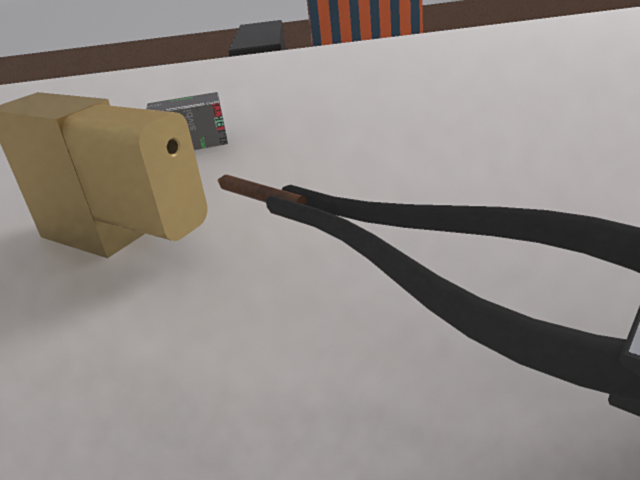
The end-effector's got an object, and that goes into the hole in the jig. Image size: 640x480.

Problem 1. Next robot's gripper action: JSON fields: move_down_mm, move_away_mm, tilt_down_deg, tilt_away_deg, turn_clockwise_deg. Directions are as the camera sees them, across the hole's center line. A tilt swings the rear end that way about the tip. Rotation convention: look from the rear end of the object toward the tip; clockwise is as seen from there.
{"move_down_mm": -8.6, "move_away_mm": 1.4, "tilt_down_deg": -4, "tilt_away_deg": 4, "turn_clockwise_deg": 0}
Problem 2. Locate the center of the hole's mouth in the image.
[173, 147]
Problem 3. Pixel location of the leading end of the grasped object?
[218, 180]
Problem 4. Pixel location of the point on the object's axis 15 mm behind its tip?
[252, 190]
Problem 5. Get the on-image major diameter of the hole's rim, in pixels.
15
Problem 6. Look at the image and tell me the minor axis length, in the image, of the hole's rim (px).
11
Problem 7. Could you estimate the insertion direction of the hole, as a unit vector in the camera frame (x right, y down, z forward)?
[-0.85, -0.19, 0.49]
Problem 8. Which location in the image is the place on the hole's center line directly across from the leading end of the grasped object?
[225, 154]
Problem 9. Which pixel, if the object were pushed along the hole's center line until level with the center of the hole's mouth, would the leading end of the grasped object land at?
[167, 170]
